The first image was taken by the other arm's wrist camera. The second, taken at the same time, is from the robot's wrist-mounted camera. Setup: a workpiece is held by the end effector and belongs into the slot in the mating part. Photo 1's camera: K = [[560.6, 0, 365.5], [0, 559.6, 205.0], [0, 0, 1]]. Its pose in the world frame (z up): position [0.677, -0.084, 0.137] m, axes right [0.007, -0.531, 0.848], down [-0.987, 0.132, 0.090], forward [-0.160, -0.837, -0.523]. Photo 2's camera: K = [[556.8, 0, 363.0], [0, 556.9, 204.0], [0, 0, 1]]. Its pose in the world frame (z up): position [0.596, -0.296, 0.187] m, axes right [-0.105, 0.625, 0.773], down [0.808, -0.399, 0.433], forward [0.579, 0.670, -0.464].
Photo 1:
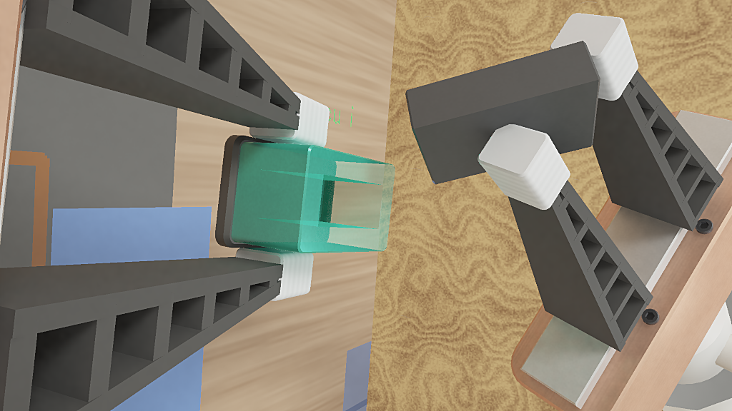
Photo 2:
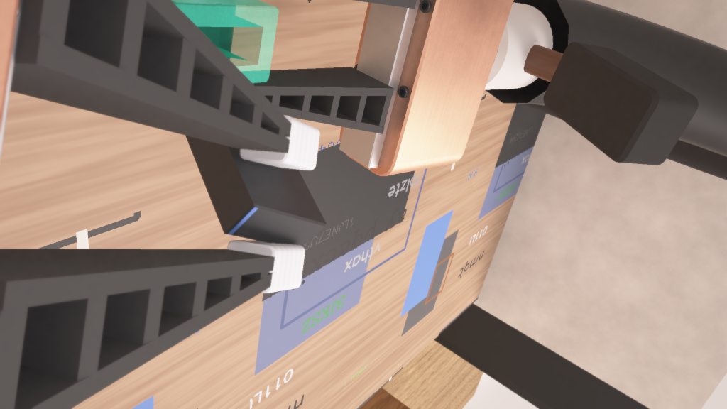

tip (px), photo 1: (419, 140)
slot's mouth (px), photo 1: (353, 204)
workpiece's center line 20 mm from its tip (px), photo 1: (503, 119)
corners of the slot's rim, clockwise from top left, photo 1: (323, 174), (383, 185), (378, 229), (317, 226)
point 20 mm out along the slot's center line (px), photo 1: (428, 212)
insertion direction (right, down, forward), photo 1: [-0.85, -0.09, 0.52]
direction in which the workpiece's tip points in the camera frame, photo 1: [-0.95, 0.23, 0.20]
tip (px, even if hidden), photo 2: (229, 121)
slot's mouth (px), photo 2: (226, 47)
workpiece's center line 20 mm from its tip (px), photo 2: (252, 172)
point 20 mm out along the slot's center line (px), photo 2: (275, 69)
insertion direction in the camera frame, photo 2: [-0.77, -0.43, 0.46]
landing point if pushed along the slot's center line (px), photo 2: (200, 105)
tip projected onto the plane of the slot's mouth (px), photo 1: (375, 139)
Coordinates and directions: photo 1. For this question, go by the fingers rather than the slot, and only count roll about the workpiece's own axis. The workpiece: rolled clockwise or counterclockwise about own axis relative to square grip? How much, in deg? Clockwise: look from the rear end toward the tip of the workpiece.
9° clockwise
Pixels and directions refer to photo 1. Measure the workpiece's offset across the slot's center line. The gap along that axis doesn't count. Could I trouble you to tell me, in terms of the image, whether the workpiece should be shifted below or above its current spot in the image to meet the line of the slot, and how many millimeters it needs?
Below, 16.3 mm
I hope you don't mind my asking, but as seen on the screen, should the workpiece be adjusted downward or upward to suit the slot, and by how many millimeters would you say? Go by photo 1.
Downward, 16.3 mm
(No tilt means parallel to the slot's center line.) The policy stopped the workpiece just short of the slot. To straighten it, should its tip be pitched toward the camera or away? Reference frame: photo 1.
Its tip should be pitched away from the camera.
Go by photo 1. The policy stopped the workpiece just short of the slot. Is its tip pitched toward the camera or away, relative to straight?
Its tip is pitched toward the camera.
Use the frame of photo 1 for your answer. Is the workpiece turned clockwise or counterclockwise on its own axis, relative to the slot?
clockwise
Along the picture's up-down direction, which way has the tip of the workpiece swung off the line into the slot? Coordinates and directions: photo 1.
Downward
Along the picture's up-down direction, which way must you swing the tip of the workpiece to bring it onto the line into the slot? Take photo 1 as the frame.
Upward
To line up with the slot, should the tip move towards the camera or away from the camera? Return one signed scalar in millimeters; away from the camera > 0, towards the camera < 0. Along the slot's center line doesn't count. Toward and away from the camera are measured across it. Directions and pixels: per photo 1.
-8.2
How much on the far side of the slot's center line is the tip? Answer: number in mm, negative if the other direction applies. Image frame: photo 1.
8.2
